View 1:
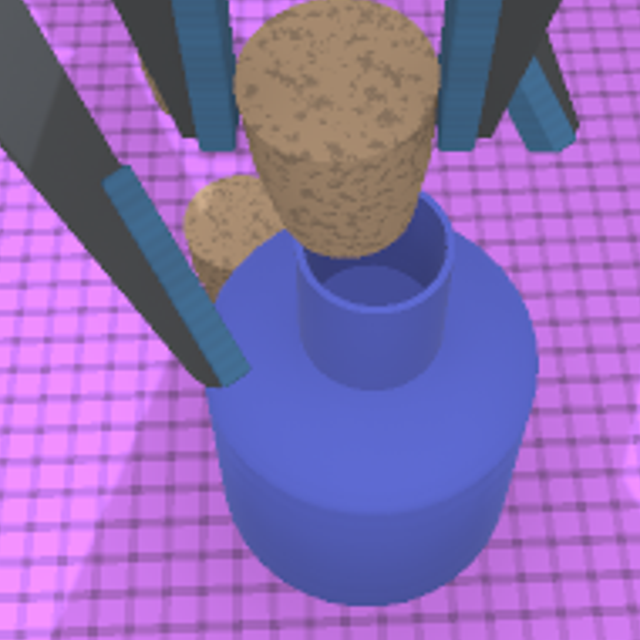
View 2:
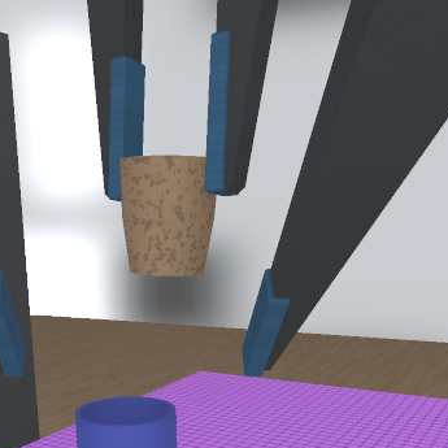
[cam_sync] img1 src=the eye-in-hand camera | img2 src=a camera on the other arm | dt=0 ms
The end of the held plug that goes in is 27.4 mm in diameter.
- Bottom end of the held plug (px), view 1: [346, 197]
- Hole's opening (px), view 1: [375, 242]
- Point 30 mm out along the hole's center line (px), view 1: [379, 153]
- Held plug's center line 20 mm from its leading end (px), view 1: [340, 126]
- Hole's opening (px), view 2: [125, 410]
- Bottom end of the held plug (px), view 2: [166, 272]
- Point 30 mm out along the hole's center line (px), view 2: [121, 312]
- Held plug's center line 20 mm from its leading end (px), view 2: [168, 204]
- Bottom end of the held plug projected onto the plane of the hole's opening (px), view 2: [170, 400]
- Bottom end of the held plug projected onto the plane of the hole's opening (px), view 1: [345, 315]

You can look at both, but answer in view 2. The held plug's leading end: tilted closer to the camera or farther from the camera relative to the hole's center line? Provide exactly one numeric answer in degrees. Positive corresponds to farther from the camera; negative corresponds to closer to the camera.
+0.8

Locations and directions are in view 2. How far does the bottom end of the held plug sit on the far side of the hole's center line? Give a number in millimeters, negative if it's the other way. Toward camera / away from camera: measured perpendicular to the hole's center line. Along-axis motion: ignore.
+9.2

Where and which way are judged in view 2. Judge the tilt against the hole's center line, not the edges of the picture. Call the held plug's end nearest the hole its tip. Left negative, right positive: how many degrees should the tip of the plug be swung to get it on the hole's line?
3.0°

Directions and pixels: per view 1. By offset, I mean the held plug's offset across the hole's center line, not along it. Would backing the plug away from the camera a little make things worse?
No

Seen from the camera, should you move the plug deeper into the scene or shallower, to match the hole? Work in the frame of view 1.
Deeper

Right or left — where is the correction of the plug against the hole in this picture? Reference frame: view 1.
Right
